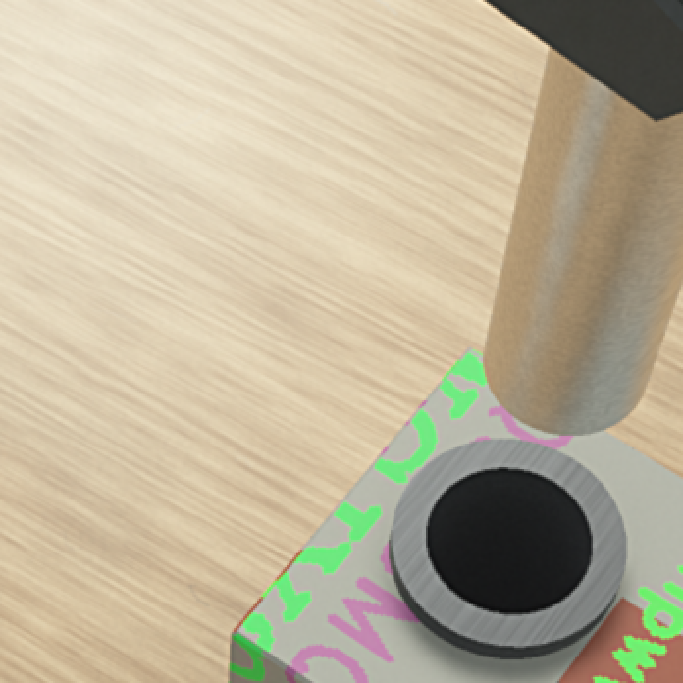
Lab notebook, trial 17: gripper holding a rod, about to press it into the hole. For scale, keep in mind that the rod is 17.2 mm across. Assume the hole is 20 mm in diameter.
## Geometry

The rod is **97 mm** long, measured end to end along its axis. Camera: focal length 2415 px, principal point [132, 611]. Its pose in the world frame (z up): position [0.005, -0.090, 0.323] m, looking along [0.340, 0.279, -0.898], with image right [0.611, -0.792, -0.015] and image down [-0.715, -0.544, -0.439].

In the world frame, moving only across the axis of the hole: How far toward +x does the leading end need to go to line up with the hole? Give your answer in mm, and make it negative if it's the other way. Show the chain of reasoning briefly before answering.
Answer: Move to the right ≈ -0.9 mm, along [0.35, -0.94, 0.00]
Move away from the viewer ≈ 1.5 mm, along [0.94, 0.35, 0.00]
x: -0.9 × 0.35 + 1.5 × 0.94 = 1.1 mm
Final answer: +1.1
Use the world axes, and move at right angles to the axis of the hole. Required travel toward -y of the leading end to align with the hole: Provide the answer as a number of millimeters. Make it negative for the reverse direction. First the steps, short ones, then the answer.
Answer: Move to the right ≈ -0.9 mm, along [0.35, -0.94, 0.00]
Move away from the viewer ≈ 1.5 mm, along [0.94, 0.35, 0.00]
y: -0.9 × -0.94 + 1.5 × 0.35 = 1.4 mm
Final answer: -1.4
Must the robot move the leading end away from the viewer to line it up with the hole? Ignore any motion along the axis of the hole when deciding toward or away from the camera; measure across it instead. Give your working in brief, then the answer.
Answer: Leading end at [566, 362], hole at [509, 540]
Gap along the axis ≈ 42.7 mm
Pushed straight in, it lands at [513, 553]
Its miss has a component of 11.3 px toward the viewer
Scale that way ≈ 7.37 px/mm
Offset = 11.3 / 7.37 = 1.5 mm
Final answer: Yes
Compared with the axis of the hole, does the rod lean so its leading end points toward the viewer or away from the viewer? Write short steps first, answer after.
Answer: If it were straight, the rod would be seen about 33° from end-on
It's seen about 31° from end-on
Its back end leans 33 - 31 = 2° toward the viewer, so its leading end points away from the viewer
Final answer: Away
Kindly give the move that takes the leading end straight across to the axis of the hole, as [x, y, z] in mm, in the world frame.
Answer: [1.1, 1.4, 0.0]
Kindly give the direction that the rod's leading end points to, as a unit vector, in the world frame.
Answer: [0.03, 0.01, -1.00]
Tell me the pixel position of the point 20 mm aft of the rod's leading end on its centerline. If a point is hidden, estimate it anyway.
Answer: [595, 258]
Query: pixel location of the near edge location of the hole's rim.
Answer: [489, 611]
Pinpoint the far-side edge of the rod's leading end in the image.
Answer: [584, 294]
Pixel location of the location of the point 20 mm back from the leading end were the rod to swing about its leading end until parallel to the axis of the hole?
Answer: [596, 251]
